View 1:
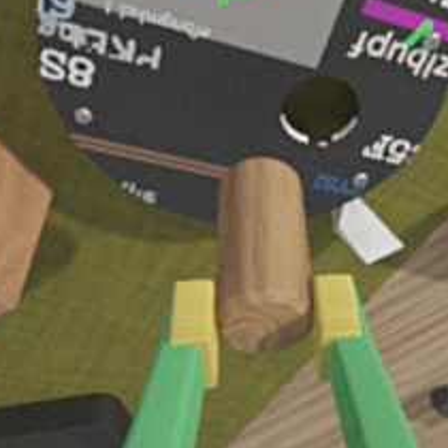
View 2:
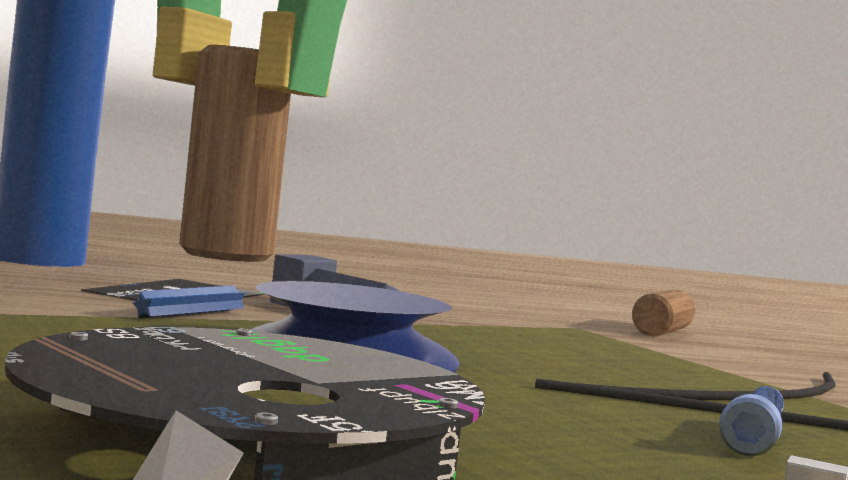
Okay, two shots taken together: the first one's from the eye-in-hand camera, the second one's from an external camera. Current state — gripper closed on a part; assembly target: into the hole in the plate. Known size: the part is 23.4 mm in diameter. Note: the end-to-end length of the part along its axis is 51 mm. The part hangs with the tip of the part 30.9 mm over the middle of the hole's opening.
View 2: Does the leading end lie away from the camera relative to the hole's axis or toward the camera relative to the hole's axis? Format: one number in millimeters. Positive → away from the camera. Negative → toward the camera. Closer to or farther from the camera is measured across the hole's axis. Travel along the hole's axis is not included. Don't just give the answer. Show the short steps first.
View 2: leading end at [226, 256], hole at [289, 392]
View 1: leading end at [260, 186], hole at [320, 110]
Let g be the gap along the axis, d the offset away from view 2's camera, and s the offset to the right in view 2
s ≈ -18.7 mm
In view 2 it looks 31.8 mm out along the axis: 0.98 g + 0.22 d + 0.01 s = 31.8
In view 1 it looks 18.0 mm out along the axis: 0.55 g - 0.74 d - 0.38 s = 18.0
Solving: g = 30.8 mm, d = 8.2 mm
Final answer: 8.2

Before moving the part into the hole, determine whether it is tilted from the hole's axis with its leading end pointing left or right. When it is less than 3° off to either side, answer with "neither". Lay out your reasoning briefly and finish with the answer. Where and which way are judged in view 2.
Leading end at [226, 256]
50 mm back along its center line: [247, 54]
If it were straight, that would be at [247, 54]
The difference has a component of 0.0 px left
At about 4.14 px/mm, that's 0.0 / 4.14 = 0.0 mm
Its tail end leans asin(0.0 / 50) = 0° that way
Final answer: neither
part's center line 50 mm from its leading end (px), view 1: [265, 325]
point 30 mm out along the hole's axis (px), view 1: [330, 169]
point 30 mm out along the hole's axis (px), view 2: [302, 271]
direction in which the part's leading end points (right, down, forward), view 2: [-0.11, 0.99, 0.07]
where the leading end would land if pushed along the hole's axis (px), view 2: [213, 378]
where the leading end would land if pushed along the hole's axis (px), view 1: [257, 124]
